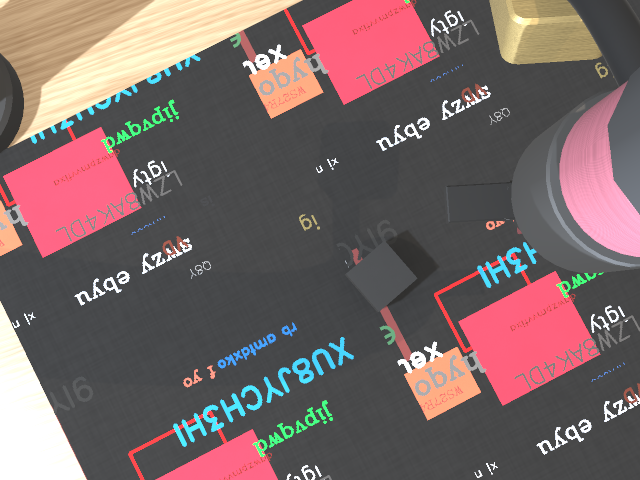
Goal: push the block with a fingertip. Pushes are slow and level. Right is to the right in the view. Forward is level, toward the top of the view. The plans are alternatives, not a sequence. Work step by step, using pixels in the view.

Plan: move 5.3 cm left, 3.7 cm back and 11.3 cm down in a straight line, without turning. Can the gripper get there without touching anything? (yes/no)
Path of the gripper's tip: (532, 218) to (396, 299)
Height above the table: 14.0 cm to 2.7 cm
Nothing is in the way.
Answer: yes

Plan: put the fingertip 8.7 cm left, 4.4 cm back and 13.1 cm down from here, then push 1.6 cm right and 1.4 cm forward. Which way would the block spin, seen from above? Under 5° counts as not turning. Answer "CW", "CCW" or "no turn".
Center of mass: (380, 276)
Path: (340, 311) to (366, 288)
The line of the push goes through the center of mass.
That leaves almost no lever to turn it.
Answer: no turn

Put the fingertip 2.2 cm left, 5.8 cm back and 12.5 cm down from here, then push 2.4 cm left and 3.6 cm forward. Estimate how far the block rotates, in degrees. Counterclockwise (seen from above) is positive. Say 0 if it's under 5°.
Center of mass: (380, 276)
Path: (445, 333) to (407, 276)
Looking along the push, its line passes 1.4 cm right of the center of mass.
Pushing on the right turns it counterclockwise.
Answer: 28

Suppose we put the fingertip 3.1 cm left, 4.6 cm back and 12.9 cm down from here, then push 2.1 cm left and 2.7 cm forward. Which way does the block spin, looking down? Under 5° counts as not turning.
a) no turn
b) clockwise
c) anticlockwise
Center of mass: (380, 276)
Path: (429, 312) to (395, 269)
Looking along the push, its line passes 1.0 cm right of the center of mass.
Pushing on the right turns it counterclockwise.
Answer: c
